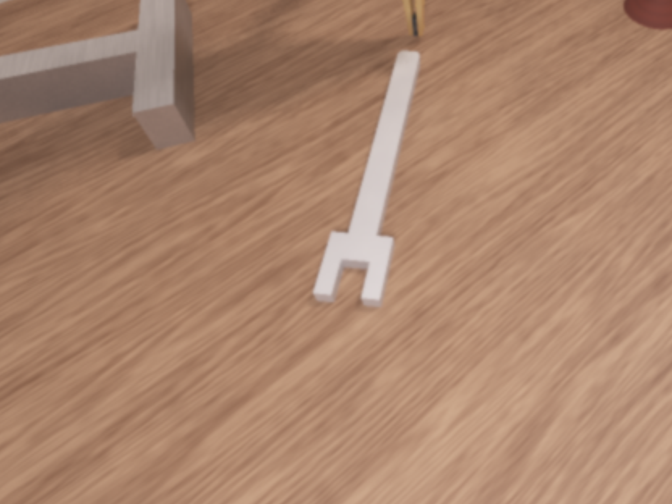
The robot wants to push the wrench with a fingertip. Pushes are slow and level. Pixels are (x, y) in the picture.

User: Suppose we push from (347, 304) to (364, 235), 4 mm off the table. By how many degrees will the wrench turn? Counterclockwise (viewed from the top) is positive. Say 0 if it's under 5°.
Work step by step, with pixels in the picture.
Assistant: In the picture, it goes mostly up.
The center of mass is at (381, 168).
The push's line passes through the center of mass.
Pushing up, through the center of mass, slides it with almost no turn.
Answer: 0
